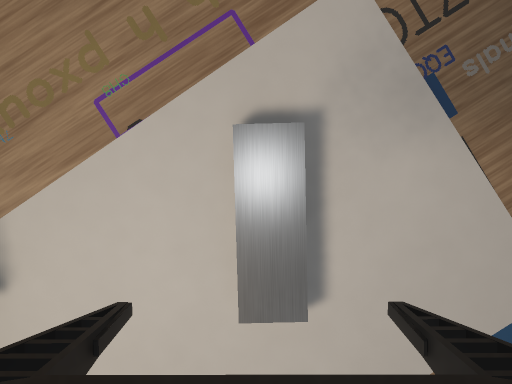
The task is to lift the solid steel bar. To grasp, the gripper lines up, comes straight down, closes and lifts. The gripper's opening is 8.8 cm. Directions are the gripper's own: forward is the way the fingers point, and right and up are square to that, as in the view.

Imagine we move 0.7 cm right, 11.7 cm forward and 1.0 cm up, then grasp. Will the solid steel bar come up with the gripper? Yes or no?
No

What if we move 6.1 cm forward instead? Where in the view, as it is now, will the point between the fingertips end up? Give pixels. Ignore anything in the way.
[259, 264]

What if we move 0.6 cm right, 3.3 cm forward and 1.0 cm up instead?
[273, 258]

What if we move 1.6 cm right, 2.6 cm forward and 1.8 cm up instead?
[298, 242]

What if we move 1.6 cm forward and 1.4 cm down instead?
[259, 328]

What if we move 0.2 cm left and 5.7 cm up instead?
[252, 141]

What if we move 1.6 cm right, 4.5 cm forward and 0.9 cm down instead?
[294, 292]
